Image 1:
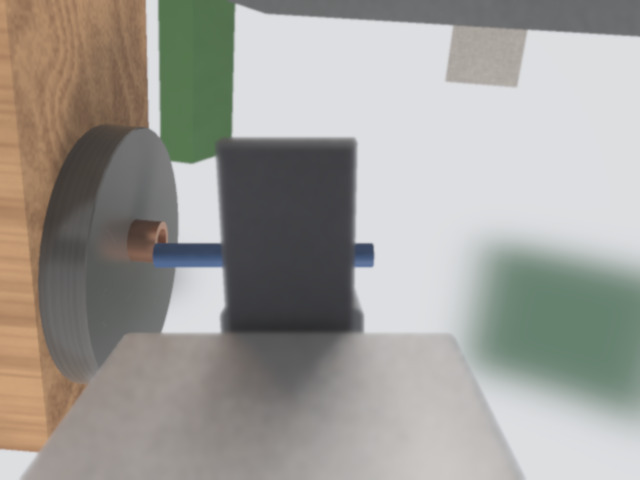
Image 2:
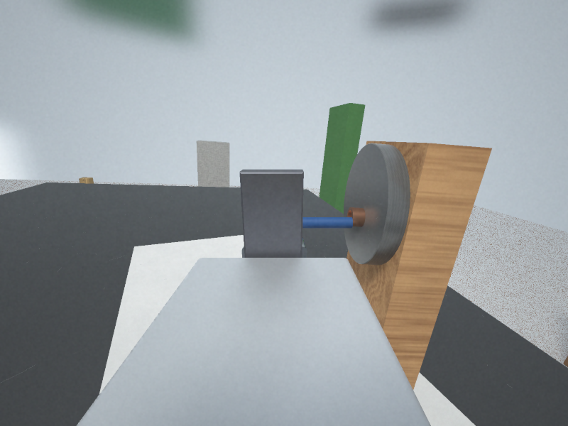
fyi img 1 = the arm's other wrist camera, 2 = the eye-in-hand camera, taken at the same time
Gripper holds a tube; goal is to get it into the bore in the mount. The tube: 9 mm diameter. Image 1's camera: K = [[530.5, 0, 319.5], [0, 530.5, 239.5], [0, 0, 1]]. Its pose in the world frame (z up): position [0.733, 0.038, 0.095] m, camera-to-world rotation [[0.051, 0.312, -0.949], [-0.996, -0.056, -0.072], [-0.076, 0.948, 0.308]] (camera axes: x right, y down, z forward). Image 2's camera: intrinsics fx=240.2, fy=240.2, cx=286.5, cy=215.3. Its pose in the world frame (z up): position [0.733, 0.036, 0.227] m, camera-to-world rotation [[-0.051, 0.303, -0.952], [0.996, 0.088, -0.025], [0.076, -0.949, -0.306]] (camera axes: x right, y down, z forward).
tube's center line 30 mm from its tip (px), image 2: (314, 222)
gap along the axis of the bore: 0.29 cm

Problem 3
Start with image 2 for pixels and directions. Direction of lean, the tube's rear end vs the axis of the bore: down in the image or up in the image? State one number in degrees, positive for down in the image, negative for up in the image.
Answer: 4

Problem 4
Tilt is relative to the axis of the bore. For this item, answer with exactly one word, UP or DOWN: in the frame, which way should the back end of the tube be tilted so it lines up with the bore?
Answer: UP
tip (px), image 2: (351, 222)

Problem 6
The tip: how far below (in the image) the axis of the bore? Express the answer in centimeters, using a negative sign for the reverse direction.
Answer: 0.50

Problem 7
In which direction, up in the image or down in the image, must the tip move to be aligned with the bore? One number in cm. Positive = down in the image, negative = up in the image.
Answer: -0.50
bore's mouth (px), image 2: (349, 216)
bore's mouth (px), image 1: (161, 242)

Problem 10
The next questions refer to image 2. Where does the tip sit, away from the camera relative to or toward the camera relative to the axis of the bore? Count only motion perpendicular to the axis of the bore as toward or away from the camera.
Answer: toward

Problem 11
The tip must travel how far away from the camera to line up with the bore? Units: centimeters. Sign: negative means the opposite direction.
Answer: 1.45
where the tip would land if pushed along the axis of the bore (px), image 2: (354, 222)
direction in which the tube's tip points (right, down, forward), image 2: [1.00, 0.00, 0.00]

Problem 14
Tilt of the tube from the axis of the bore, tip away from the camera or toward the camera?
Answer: toward
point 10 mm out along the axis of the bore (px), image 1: (186, 244)
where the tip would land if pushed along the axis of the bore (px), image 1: (148, 254)
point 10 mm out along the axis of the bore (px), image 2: (338, 216)
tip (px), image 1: (156, 255)

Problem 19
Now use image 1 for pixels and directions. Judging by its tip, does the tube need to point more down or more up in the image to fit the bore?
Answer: up

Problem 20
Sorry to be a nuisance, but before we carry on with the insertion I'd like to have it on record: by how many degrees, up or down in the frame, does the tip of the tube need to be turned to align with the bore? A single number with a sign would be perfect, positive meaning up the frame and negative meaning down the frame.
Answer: +5°
